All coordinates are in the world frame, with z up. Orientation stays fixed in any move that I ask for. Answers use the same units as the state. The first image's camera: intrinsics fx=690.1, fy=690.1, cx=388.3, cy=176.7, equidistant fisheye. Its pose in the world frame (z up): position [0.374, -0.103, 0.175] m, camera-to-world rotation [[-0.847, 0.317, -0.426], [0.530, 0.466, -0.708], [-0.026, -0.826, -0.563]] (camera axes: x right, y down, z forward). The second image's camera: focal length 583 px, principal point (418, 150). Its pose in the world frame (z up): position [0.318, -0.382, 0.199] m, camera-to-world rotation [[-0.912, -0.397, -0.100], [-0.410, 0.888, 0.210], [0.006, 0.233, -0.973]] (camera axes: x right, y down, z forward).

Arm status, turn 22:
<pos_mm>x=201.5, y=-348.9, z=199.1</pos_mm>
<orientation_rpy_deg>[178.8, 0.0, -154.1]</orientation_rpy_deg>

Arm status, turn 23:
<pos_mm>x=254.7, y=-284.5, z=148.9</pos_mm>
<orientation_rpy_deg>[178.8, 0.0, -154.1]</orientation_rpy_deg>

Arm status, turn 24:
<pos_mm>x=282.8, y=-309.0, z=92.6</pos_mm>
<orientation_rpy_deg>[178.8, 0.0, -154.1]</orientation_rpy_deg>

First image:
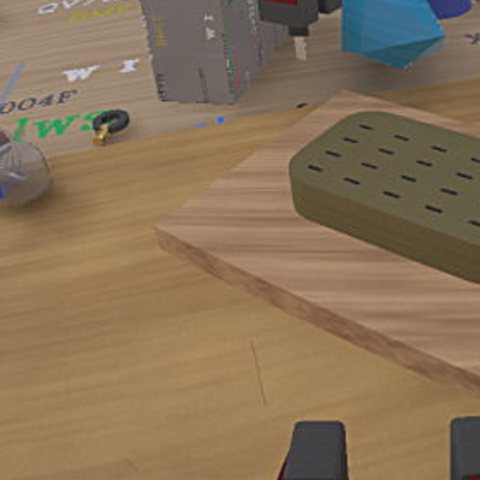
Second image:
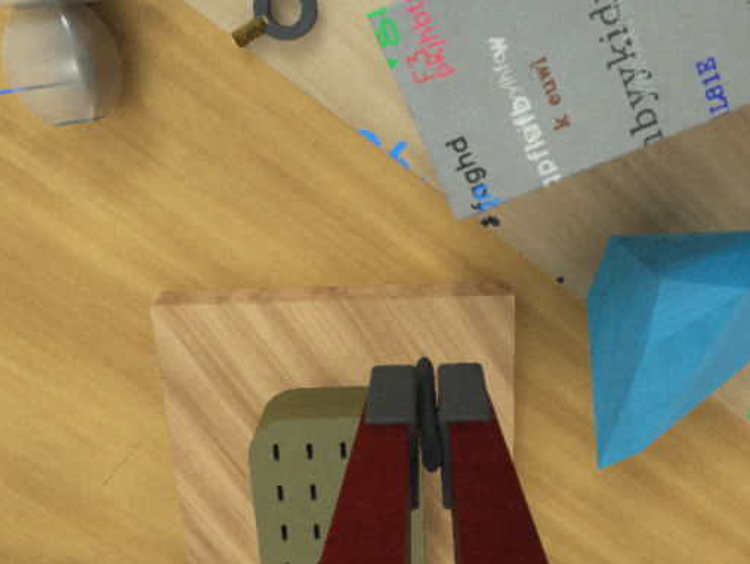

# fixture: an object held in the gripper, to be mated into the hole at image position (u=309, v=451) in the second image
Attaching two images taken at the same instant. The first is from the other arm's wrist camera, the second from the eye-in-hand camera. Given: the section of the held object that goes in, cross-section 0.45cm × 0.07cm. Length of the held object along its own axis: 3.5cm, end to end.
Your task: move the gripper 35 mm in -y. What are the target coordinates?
x=282.8, y=-344.0, z=92.6
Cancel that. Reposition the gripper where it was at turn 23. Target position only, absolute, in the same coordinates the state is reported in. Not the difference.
x=254.7, y=-284.5, z=148.9
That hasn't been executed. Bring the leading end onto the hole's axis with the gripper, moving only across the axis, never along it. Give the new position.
x=295.6, y=-263.1, z=92.6
